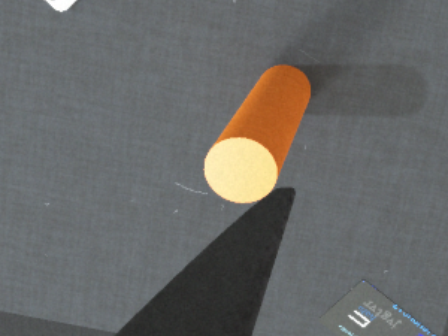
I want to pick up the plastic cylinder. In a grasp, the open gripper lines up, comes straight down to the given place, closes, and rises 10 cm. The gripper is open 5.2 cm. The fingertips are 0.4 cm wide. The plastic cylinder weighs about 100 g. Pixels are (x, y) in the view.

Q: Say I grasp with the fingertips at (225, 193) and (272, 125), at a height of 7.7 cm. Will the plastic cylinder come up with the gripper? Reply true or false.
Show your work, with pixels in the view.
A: Way in: a finger hits the plastic cylinder at (259, 144).
Answer: false
